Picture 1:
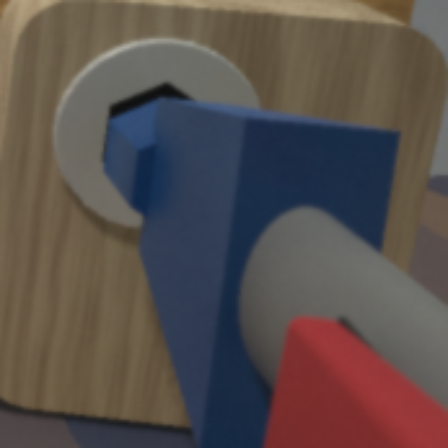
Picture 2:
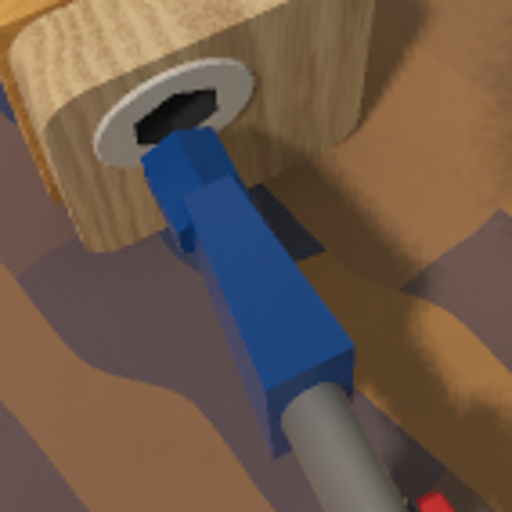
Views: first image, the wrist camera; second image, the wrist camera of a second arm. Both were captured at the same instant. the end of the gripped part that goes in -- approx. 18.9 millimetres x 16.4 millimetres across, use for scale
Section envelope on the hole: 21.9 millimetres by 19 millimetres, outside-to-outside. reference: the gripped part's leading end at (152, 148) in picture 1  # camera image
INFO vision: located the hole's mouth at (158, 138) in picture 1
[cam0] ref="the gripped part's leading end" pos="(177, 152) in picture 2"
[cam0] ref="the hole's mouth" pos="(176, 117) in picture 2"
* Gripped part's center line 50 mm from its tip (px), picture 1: (265, 264)
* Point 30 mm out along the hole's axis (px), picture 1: (215, 207)
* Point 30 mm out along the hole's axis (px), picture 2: (240, 237)
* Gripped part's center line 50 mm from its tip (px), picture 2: (287, 361)
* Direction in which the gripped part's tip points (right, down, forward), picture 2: [-0.43, -0.73, 0.54]
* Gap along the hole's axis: 7.6 mm
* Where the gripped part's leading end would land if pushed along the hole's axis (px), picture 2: (162, 122)
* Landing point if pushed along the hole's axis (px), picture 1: (140, 133)
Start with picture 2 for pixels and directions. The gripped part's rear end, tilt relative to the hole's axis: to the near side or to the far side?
Near side
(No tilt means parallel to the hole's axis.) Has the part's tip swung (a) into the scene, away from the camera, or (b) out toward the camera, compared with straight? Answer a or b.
a
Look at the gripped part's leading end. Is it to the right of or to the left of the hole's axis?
Left
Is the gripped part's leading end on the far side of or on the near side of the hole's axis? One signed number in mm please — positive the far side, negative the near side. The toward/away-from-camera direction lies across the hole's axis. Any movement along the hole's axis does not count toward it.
-1.0
